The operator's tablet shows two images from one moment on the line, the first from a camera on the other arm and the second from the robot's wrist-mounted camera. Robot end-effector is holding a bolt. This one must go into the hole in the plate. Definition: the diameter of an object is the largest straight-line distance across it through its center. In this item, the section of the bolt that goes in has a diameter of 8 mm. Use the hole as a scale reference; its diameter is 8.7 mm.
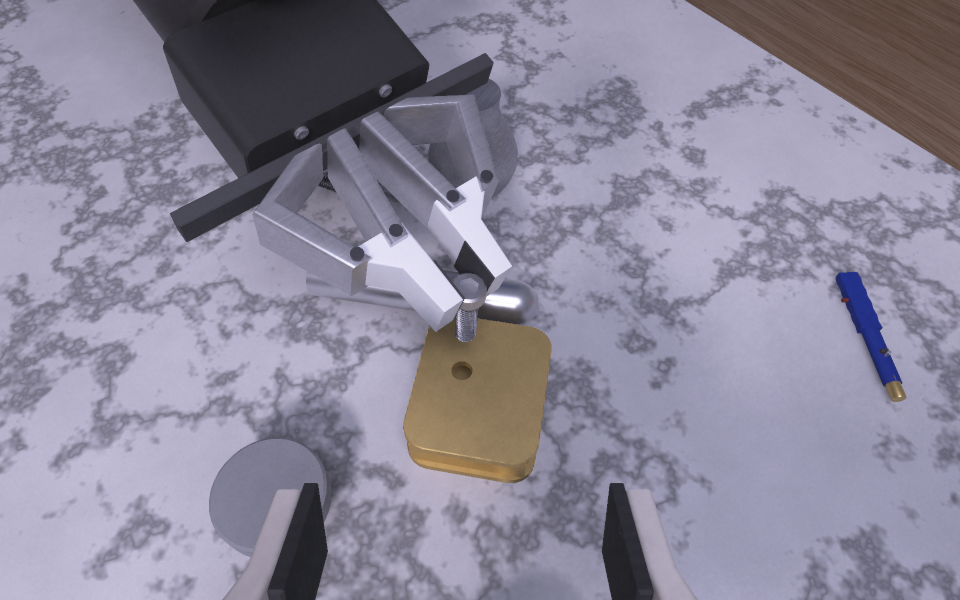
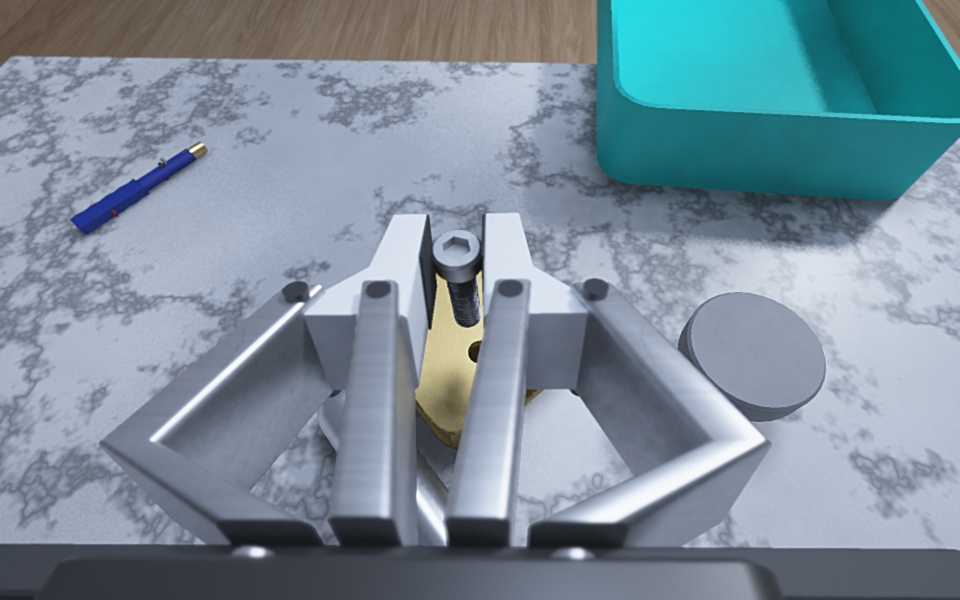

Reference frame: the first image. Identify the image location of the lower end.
(465, 333)

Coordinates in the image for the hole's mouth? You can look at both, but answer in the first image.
(461, 370)

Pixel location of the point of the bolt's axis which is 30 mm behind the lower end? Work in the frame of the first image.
(468, 288)

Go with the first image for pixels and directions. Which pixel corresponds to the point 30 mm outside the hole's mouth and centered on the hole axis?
(460, 332)

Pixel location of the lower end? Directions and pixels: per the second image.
(467, 316)

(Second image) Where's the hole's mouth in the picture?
(480, 351)

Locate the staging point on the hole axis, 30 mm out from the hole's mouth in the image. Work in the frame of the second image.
(477, 305)

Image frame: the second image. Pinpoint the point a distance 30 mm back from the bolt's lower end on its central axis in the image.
(456, 250)

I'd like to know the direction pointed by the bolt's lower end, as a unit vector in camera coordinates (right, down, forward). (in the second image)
[0.06, 0.55, 0.83]

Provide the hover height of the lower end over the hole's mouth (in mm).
25.1 mm

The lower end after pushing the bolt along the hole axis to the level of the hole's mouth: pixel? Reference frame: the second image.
(472, 353)

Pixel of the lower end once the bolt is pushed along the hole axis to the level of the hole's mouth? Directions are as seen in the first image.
(466, 365)

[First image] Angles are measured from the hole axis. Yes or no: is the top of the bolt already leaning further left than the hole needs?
no

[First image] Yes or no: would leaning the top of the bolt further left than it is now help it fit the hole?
yes

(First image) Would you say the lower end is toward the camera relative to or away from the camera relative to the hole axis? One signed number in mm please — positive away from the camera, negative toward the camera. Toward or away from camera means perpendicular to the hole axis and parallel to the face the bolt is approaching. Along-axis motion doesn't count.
+2.3

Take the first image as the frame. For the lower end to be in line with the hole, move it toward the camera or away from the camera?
toward

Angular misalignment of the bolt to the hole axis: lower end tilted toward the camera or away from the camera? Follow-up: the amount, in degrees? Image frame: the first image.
0°

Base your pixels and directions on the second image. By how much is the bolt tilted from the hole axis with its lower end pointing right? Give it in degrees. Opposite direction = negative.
+2
